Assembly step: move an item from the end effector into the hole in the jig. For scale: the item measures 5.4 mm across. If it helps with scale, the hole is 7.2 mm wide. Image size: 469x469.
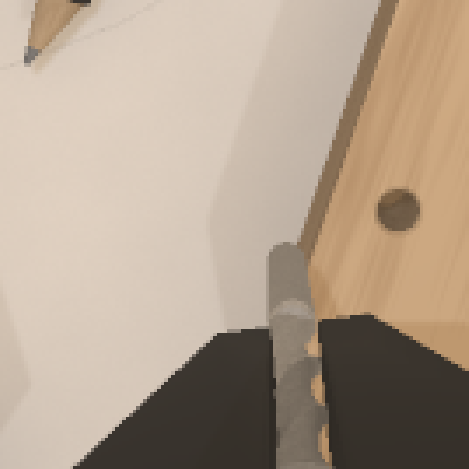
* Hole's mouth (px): [399, 211]
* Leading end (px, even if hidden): [286, 260]
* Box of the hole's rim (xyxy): [377, 190, 420, 232]
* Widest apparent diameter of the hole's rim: 43 px
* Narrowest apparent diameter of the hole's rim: 42 px
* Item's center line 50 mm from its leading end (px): [297, 372]
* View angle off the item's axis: 12 degrees
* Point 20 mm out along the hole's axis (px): [416, 245]
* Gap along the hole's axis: 26.1 mm
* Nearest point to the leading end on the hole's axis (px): [422, 258]
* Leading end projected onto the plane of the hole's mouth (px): [282, 212]

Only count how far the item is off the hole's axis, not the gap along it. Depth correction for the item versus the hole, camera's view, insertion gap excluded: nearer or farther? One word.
farther

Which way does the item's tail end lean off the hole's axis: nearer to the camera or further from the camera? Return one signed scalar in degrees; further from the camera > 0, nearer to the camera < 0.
-5

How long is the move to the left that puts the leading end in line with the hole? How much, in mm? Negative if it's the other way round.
-18.5
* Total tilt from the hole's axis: 5 degrees
